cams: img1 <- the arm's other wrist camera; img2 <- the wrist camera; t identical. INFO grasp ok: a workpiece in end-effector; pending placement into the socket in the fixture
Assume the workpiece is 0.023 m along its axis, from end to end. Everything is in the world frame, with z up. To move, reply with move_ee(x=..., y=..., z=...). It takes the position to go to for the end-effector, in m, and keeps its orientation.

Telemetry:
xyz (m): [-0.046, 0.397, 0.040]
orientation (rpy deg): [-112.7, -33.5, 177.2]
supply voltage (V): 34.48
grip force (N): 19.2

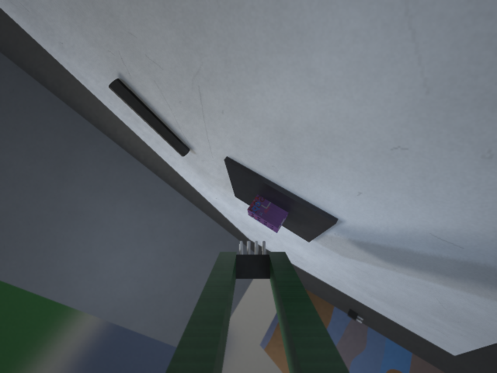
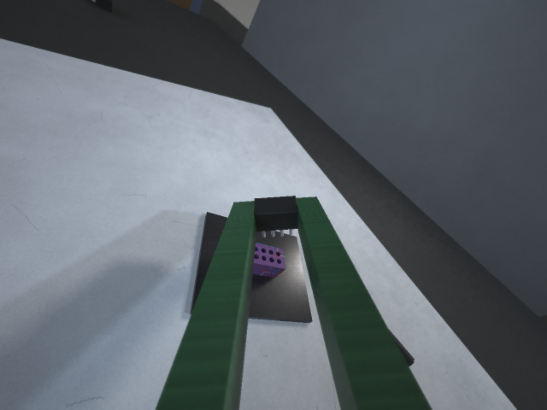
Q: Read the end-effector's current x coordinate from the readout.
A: -0.046 m
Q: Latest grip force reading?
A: 19.2 N
